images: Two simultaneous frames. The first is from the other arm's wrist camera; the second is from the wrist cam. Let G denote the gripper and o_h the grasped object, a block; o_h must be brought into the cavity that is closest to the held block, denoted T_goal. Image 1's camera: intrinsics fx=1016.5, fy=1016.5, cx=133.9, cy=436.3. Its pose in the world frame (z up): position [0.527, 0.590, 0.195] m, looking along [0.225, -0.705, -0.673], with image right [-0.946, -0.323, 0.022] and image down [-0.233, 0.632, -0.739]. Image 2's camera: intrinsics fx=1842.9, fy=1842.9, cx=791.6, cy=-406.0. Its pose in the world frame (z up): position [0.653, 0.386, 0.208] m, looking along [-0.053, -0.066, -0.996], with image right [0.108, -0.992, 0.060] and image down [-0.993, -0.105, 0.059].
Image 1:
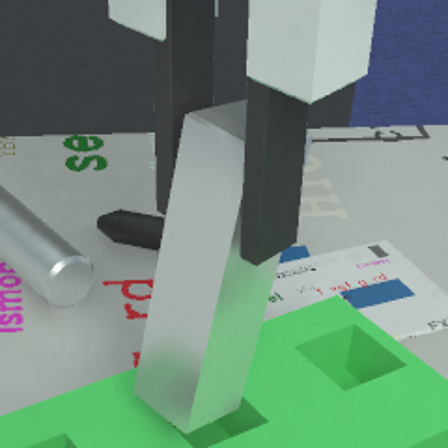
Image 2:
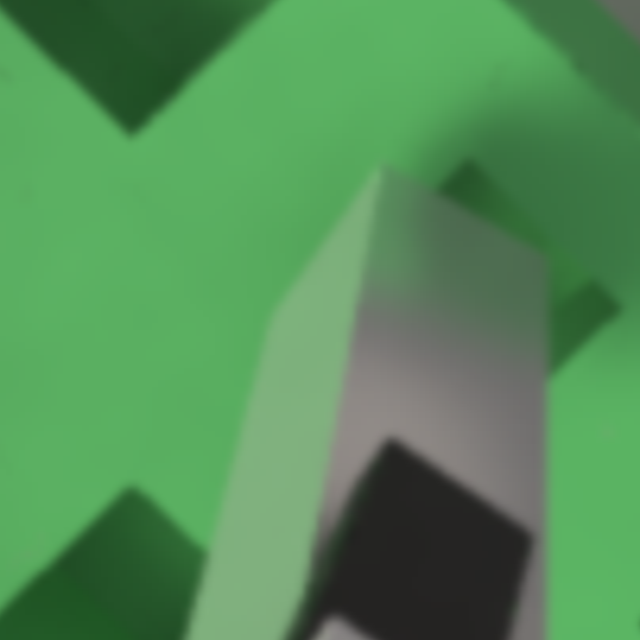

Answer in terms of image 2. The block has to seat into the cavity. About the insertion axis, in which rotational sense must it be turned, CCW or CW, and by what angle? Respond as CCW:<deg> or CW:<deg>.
CW:11
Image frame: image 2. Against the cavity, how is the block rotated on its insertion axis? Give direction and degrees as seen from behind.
Anticlockwise 11°
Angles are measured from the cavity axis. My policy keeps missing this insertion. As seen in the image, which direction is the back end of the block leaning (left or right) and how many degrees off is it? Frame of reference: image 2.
Right, 6 degrees
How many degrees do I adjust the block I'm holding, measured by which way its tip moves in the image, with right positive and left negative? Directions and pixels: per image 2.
6°
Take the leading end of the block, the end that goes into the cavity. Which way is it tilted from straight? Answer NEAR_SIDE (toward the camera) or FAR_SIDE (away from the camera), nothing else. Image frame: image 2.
NEAR_SIDE
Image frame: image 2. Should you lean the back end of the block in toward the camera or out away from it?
toward
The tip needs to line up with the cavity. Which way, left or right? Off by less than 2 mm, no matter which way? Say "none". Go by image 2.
Right
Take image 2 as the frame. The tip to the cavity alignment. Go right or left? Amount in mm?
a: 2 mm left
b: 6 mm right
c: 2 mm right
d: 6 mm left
b
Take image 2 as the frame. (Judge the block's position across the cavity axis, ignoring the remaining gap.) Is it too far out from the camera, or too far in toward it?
Too far in toward the camera, 4 mm.
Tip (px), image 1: (185, 402)
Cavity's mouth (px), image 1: (208, 411)
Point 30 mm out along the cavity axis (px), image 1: (217, 314)
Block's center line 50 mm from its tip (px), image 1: (227, 222)
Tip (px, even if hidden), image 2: (410, 282)
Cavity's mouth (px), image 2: (467, 309)
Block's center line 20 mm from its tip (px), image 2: (394, 406)
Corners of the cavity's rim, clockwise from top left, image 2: (310, 310), (469, 157), (623, 308), (466, 460)
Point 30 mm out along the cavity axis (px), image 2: (426, 469)
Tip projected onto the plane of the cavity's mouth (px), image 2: (419, 257)
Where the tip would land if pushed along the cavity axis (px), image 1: (184, 420)
